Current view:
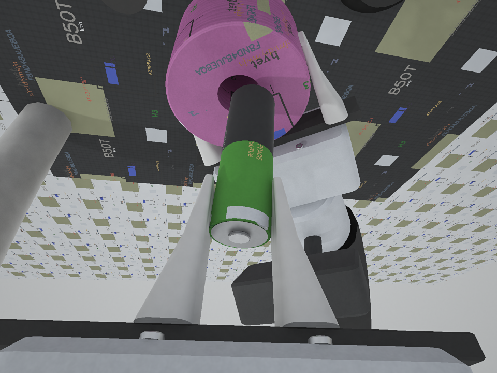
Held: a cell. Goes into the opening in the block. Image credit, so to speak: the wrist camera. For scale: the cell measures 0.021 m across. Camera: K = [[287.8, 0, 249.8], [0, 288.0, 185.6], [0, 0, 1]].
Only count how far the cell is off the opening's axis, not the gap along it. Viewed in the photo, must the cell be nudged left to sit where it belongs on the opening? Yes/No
Yes
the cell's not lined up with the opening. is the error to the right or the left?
to the right
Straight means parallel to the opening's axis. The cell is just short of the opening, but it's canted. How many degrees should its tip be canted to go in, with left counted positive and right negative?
+5°
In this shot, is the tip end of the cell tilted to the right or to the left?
It's tilted to the right.
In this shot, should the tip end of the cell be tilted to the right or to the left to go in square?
It should be tilted to the left.
